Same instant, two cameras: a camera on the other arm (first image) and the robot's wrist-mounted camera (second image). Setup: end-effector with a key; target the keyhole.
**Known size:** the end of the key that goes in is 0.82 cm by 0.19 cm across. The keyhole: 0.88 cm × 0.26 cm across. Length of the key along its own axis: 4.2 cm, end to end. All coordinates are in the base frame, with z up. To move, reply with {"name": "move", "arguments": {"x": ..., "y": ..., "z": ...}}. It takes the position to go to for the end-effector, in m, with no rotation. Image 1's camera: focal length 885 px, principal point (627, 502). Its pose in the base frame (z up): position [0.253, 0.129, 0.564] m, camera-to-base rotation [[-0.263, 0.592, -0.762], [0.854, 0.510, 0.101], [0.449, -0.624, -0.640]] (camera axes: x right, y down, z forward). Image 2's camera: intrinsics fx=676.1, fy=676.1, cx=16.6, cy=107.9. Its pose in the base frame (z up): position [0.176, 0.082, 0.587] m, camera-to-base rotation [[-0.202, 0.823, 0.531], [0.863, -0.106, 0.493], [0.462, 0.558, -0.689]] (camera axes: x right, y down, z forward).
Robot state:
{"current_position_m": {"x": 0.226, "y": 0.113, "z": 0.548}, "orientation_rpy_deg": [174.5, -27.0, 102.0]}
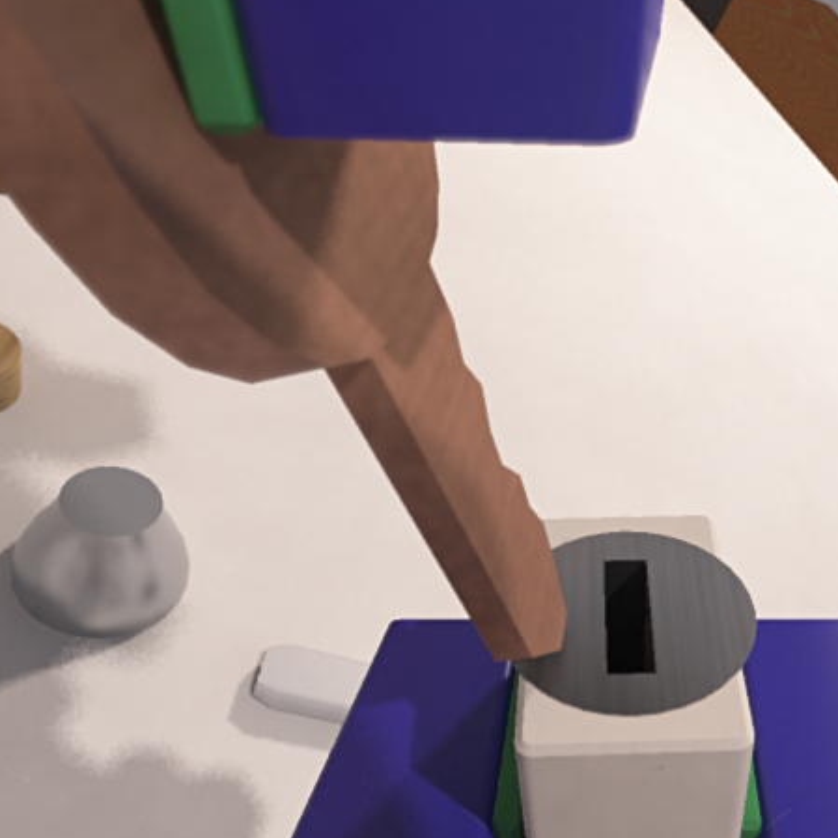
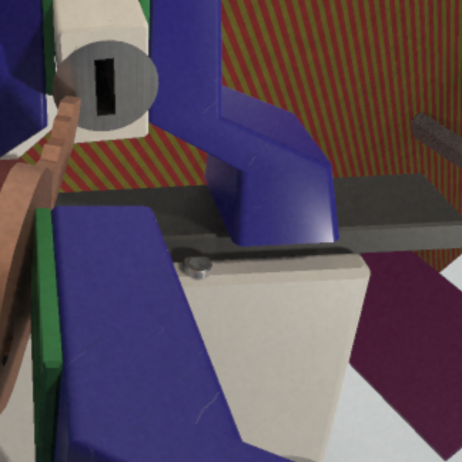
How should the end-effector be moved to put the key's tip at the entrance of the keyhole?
{"name": "move", "arguments": {"x": 0.223, "y": 0.116, "z": 0.549}}

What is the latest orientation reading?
[174.5, -27.0, 102.0]
